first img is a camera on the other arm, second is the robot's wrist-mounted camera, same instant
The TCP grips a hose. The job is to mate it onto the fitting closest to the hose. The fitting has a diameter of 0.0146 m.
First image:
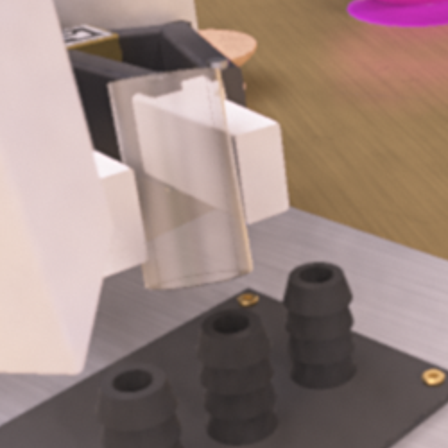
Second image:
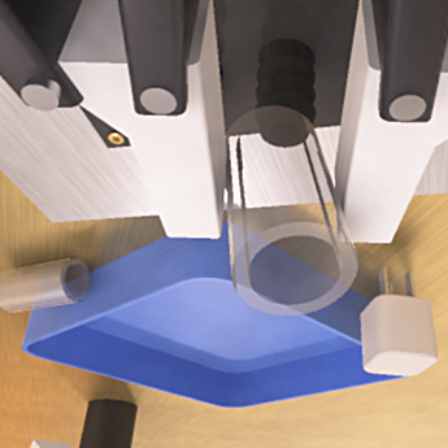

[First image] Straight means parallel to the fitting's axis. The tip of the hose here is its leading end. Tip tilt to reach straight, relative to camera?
22° away from the camera.
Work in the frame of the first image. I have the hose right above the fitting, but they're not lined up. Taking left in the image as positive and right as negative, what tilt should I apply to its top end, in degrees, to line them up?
-3°
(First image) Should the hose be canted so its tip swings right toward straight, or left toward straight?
Left
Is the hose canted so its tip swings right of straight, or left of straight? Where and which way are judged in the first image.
Right
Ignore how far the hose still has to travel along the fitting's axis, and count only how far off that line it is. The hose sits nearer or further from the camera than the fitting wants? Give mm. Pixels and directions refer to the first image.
Further, 3.0 mm.
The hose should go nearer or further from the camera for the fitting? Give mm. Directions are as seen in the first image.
Nearer, 3.0 mm.
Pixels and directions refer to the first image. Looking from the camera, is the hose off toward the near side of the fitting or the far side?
Far side
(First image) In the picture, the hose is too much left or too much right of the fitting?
Too much left
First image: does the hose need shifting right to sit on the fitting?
yes
